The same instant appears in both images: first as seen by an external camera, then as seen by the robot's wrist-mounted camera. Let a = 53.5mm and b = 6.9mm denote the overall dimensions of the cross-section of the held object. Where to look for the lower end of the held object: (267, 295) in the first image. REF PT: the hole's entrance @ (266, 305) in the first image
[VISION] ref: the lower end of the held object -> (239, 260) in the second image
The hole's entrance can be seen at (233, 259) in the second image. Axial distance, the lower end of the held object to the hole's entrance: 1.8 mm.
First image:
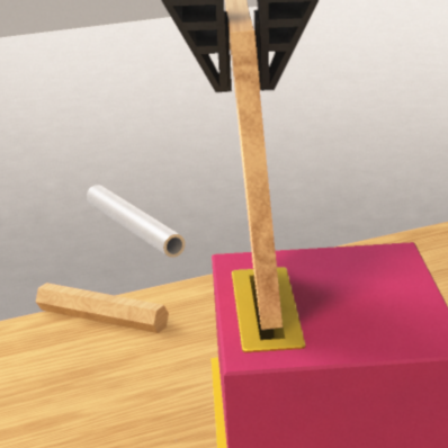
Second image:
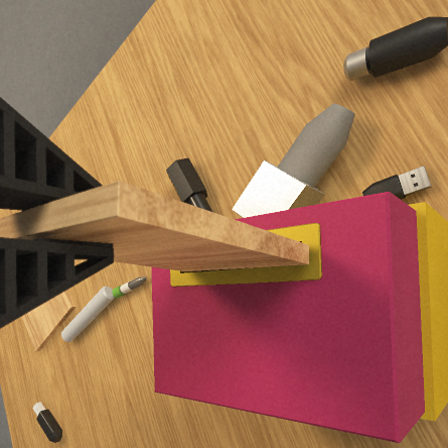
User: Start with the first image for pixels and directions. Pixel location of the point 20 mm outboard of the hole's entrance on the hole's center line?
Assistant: (263, 251)
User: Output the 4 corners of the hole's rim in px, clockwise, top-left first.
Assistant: (248, 275), (271, 273), (285, 338), (260, 340)
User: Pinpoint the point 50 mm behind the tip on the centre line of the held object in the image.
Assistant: (253, 156)
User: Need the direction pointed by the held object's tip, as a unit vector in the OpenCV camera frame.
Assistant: [0.07, 0.87, 0.50]
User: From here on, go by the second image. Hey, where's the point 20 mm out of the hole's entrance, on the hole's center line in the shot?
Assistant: (206, 256)
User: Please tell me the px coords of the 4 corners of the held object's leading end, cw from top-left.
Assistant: (185, 256), (309, 245), (309, 264), (185, 271)
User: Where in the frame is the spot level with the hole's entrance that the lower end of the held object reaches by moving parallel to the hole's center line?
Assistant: (241, 260)
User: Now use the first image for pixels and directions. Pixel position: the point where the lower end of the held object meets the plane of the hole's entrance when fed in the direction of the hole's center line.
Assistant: (267, 300)
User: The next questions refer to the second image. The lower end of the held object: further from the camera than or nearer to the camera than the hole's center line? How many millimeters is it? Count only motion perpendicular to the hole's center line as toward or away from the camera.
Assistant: nearer, 3.8 mm
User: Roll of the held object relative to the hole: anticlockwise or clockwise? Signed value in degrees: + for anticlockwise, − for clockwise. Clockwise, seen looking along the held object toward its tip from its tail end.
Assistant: -1
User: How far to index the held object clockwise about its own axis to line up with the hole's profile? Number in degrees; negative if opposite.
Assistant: -1
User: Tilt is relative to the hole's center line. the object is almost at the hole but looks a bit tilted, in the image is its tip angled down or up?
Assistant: its tip is angled down.
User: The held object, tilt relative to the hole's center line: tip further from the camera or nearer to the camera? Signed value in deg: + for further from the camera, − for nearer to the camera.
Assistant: -1
